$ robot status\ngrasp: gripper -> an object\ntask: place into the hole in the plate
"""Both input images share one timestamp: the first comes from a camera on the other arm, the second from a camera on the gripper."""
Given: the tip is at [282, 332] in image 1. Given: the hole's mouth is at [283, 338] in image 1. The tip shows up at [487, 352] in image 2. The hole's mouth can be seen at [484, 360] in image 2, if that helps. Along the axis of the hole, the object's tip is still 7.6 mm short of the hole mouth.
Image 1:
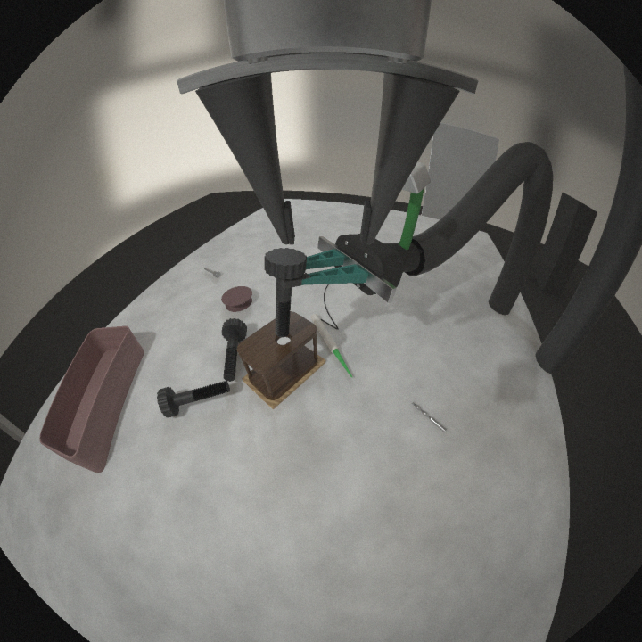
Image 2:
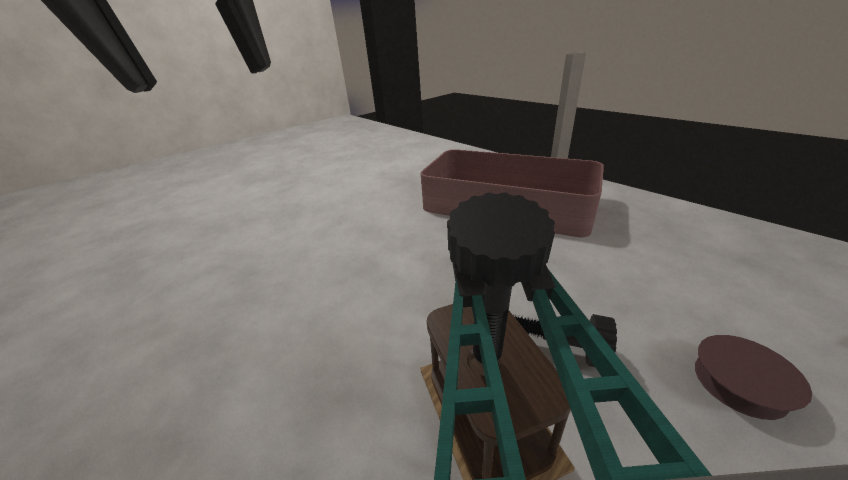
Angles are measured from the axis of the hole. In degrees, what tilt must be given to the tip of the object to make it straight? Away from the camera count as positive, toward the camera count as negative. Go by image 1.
+2°

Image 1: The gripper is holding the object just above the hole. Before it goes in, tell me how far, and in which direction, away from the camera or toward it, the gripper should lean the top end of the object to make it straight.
2 degrees, toward the camera

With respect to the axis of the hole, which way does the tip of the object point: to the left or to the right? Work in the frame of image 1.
Left

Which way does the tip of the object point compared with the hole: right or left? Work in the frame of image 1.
Left

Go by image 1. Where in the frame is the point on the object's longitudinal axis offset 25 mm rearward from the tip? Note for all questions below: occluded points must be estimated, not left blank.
[282, 315]

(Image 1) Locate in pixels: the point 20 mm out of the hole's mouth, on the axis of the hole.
[281, 325]

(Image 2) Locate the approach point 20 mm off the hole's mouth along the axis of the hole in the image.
[485, 336]

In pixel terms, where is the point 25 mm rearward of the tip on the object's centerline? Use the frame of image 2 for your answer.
[489, 327]

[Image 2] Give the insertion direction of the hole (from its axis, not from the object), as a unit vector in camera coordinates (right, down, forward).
[0.07, 0.83, 0.55]

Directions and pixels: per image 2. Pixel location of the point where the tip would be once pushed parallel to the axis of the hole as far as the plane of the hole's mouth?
[486, 361]

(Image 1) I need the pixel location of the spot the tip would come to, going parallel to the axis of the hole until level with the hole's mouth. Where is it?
[283, 337]

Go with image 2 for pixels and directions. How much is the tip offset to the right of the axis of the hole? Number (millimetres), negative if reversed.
+2

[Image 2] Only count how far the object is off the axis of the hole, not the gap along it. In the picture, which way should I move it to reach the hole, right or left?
left
